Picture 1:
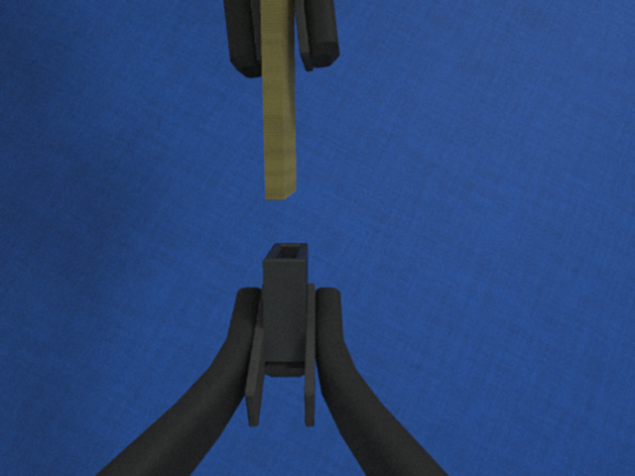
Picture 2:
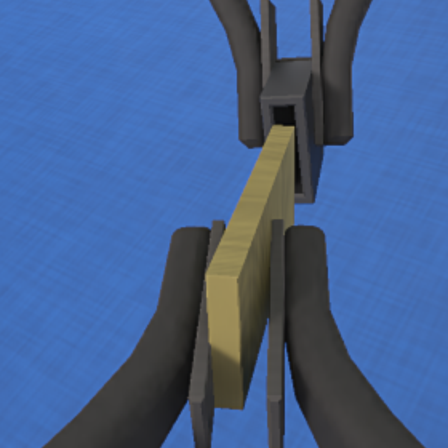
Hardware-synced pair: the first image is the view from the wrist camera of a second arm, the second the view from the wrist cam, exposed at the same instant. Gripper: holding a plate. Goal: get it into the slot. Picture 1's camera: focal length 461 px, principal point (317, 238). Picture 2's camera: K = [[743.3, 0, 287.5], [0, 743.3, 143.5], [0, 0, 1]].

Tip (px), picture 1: (282, 195)
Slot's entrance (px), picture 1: (287, 250)
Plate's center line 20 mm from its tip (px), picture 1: (280, 108)
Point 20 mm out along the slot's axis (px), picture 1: (287, 167)
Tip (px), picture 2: (284, 174)
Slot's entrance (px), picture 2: (287, 152)
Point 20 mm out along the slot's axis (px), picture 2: (274, 197)
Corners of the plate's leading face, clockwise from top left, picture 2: (272, 125), (294, 126), (294, 221), (274, 220)
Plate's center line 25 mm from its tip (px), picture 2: (263, 234)
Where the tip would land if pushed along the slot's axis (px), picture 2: (292, 145)
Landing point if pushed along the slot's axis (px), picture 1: (282, 251)
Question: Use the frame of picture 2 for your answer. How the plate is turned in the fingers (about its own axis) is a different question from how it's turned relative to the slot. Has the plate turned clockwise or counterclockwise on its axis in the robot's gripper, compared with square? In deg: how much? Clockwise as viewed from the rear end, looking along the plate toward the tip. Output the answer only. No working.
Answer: 0°
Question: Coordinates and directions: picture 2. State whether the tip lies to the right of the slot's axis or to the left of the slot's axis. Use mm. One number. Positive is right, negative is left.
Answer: 1
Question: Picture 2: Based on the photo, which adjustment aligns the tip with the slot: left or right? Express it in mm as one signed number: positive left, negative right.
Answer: 1
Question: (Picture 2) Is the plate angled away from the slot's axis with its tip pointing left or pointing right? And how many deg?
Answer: Right, 1°
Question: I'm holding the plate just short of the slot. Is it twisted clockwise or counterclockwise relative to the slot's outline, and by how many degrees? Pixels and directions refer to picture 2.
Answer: Clockwise, 5 degrees.
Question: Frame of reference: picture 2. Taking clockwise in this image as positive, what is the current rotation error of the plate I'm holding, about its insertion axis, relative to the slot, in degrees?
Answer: +5°
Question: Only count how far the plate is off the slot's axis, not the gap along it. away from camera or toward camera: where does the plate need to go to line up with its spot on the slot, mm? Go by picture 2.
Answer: away from camera, 2 mm
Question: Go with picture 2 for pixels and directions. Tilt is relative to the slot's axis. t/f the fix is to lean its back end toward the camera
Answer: false
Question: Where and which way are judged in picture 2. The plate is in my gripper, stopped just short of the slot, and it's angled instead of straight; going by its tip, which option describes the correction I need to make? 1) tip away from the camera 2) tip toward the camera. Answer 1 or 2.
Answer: 2
